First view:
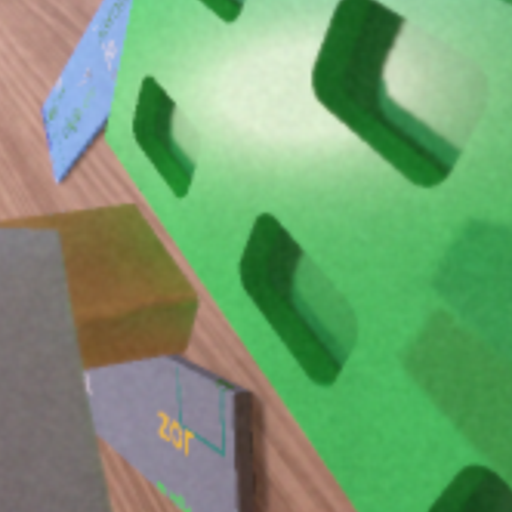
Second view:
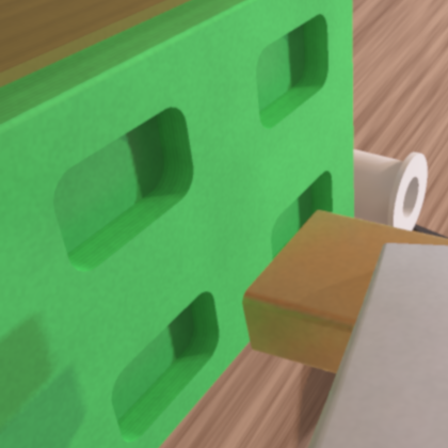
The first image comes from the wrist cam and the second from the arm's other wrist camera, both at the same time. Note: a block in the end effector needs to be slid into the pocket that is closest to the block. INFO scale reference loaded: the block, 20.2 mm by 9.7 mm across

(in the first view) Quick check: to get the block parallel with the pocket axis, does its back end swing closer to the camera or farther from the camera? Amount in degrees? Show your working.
If it were straight, the block would be seen about 64° from end-on
It's seen about 66° from end-on
Its back end leans 66 - 64 = 2° farther from the camera, so its leading end points closer to the camera
Answer: 2 degrees closer

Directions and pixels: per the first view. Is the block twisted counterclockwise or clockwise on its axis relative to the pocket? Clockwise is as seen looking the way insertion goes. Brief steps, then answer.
Across its leading end, its midline runs from (151, 302) to (163, 244)
Matched to the pocket, that would run from (150, 301) to (163, 244)
So it's rolled about 2° counterclockwise
Answer: counterclockwise

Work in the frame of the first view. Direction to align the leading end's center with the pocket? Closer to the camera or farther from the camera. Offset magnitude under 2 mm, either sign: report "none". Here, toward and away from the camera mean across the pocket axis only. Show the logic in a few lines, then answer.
The first view: leading end at (157, 273), pocket at (292, 296)
The second view: leading end at (288, 276), pocket at (132, 185)
Let g be the gap along the axis, d the offset away from the first view's camera, and s the offset downward in the first view
s ≈ -5.2 mm
In the first view it looks 15.3 mm out along the axis: 0.82 g + 0.57 d + 0.02 s = 15.3
In the second view it looks 6.1 mm across the axis (down is positive): -1.0 d - 0.08 s = 6.1
Solving: g = 22.7 mm, d = -5.7 mm
Answer: farther

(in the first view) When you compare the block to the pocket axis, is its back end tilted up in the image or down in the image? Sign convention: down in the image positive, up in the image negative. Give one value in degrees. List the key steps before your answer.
Leading end at (157, 273)
10 mm back along its center line: (83, 285)
If it were straight, that would be at (83, 282)
The difference has a component of 2.5 px down in the image
At about 8.05 px/mm, that's 2.5 / 8.05 = 0.3 mm
Its back end leans asin(0.3 / 10) = 2° that way, so its leading end points up in the image
Answer: 2
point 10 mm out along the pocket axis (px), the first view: (228, 304)
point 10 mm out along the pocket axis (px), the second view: (197, 203)
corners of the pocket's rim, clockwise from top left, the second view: (46, 182), (182, 98), (196, 187), (76, 283)
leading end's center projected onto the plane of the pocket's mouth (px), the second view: (141, 234)
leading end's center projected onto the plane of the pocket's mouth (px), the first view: (311, 255)

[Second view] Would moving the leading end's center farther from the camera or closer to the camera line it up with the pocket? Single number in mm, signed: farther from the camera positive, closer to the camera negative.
-5.0
